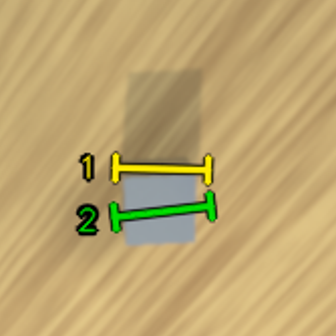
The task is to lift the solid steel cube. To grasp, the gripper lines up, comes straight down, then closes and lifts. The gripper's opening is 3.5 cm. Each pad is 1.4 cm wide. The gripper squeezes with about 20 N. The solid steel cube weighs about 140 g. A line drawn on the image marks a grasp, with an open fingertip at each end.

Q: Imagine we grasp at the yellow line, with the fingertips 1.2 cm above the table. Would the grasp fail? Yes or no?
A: No
